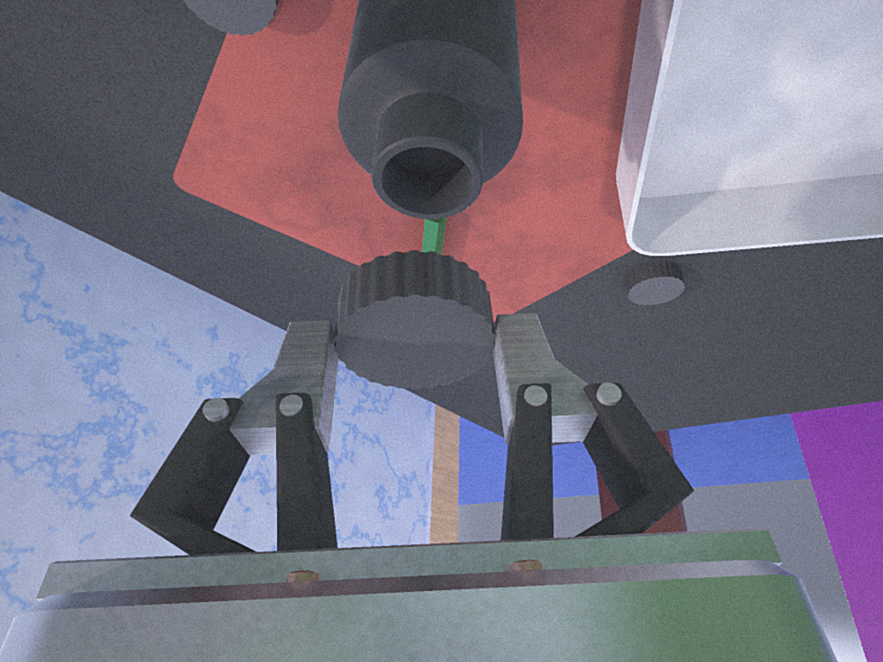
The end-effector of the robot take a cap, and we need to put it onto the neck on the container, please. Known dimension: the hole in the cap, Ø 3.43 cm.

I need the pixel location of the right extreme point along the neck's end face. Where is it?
(480, 187)
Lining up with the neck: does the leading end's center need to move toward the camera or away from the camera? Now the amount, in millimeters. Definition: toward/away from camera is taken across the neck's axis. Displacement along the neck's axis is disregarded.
1.6 mm toward
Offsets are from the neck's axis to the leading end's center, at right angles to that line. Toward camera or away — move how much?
1.6 mm toward the camera.
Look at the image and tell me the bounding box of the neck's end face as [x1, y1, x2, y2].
[373, 140, 480, 219]
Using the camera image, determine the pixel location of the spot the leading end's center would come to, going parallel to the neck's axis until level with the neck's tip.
(423, 187)
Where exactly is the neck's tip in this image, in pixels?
(427, 183)
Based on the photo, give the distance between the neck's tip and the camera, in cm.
15.2 cm
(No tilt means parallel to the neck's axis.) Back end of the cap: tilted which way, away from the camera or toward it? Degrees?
Toward the camera, 10°
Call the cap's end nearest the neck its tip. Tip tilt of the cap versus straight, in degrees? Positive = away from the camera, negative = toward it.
+10°
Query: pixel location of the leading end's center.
(414, 305)
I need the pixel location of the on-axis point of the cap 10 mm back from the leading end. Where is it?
(415, 336)
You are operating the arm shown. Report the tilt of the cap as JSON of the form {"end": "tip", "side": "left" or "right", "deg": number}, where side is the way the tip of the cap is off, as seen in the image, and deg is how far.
{"end": "tip", "side": "left", "deg": 4}
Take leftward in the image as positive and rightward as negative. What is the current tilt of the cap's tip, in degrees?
4°
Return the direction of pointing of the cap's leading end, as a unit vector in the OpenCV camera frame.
[-0.04, -0.80, 0.60]
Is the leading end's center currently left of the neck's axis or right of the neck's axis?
Left
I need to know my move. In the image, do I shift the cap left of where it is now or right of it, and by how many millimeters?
Right of it, 1.1 mm
